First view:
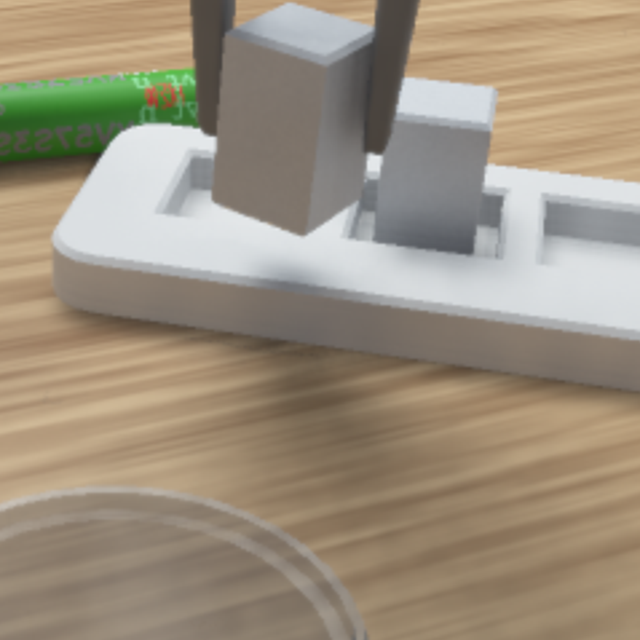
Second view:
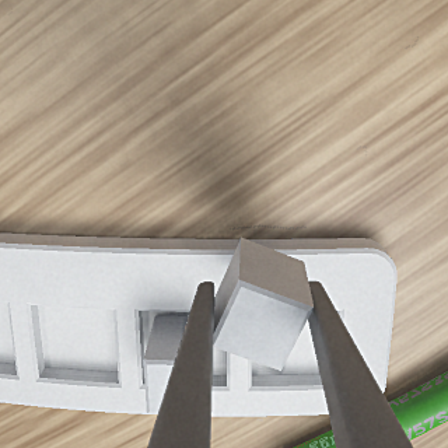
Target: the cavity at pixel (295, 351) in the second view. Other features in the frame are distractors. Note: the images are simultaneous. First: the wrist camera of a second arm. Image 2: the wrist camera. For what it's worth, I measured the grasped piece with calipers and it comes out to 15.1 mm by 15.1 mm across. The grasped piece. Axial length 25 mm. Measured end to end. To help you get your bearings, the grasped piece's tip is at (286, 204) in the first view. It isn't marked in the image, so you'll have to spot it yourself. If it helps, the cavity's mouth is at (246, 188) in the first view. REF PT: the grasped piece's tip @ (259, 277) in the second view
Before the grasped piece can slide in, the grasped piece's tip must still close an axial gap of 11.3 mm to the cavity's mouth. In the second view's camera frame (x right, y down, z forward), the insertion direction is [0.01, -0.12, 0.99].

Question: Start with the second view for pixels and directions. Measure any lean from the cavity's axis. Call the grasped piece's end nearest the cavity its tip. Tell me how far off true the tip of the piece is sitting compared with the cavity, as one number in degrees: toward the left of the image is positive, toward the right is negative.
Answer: -2.0°

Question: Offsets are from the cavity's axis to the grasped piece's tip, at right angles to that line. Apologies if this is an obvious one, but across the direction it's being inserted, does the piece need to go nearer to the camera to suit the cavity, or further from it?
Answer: further

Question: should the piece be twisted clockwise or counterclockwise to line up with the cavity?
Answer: counterclockwise

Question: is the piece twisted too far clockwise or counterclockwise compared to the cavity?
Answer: clockwise

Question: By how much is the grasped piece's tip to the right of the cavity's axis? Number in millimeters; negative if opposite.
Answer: -6

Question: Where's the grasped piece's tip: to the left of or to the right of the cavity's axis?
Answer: Left

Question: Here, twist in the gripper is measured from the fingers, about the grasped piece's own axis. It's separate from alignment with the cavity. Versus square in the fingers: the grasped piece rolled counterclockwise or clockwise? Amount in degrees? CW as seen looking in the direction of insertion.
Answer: Clockwise, 22.0°

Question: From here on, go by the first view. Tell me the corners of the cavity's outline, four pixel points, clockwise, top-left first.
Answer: (192, 151), (326, 167), (304, 230), (160, 211)

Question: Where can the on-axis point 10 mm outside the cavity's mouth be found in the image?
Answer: (249, 129)

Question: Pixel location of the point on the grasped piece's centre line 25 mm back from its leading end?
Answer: (306, 28)

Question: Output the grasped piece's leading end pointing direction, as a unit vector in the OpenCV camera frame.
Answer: [-0.07, 0.83, 0.56]

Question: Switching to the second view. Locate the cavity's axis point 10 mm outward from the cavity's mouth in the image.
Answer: (299, 371)

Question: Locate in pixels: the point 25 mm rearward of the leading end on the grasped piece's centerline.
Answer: (260, 328)

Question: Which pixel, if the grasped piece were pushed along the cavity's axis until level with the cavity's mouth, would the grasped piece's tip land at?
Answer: (257, 259)

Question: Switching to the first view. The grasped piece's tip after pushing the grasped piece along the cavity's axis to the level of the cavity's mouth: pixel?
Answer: (281, 276)

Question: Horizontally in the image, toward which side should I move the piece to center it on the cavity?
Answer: The left.

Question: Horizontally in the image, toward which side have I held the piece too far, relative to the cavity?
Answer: The right.
